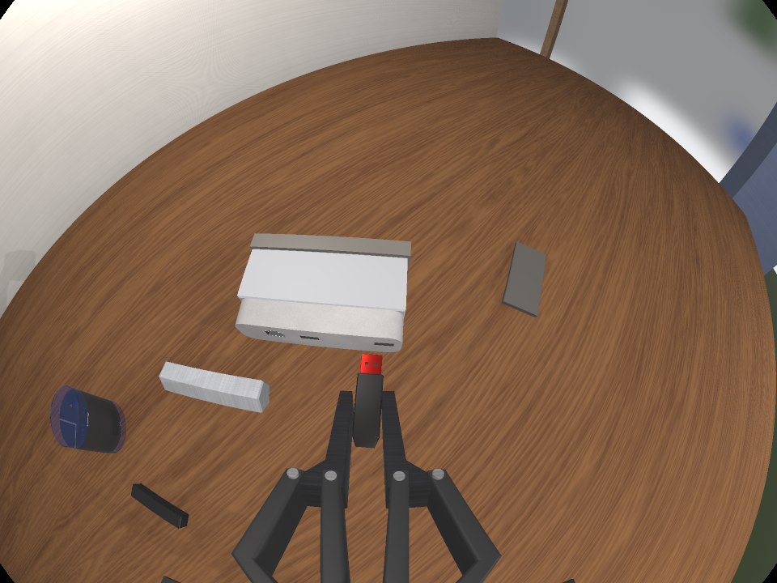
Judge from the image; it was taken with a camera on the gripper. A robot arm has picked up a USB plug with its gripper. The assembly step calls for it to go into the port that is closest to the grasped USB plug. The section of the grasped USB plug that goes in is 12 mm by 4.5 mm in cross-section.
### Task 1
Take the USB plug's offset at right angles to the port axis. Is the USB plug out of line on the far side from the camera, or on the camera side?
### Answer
On the camera side, 12 mm.
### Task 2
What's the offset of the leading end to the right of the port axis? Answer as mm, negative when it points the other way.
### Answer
-7
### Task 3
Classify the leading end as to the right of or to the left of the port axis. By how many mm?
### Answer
left, 7 mm
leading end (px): [372, 355]
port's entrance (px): [384, 344]
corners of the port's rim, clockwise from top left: [374, 342], [394, 343], [393, 346], [374, 344]
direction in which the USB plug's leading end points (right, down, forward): [0.06, -0.86, 0.50]
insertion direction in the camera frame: [0.06, -0.88, 0.47]
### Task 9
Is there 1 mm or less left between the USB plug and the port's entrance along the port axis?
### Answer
no
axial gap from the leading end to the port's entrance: 11 mm
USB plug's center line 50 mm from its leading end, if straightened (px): [365, 441]
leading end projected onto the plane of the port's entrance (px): [373, 337]
